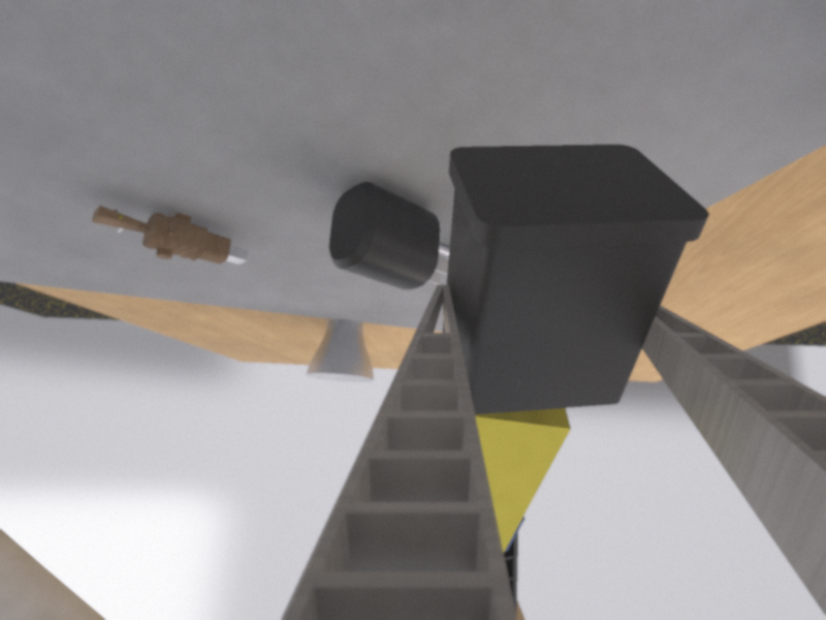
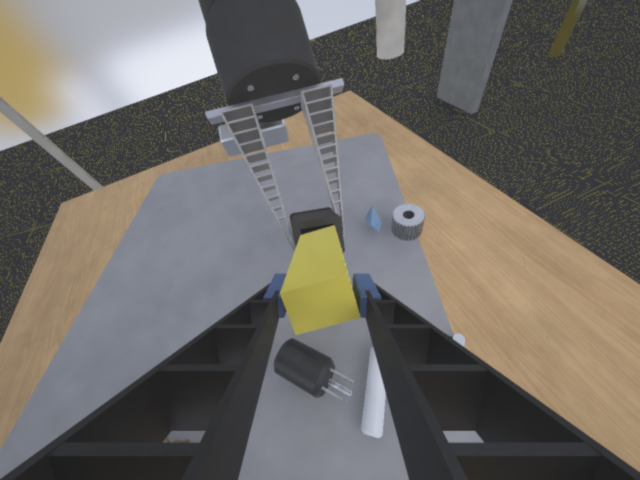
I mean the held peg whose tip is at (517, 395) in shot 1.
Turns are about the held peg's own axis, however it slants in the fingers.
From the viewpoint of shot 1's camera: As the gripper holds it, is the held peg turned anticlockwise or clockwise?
clockwise
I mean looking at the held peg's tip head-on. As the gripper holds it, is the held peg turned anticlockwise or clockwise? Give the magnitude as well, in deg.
16.8° clockwise
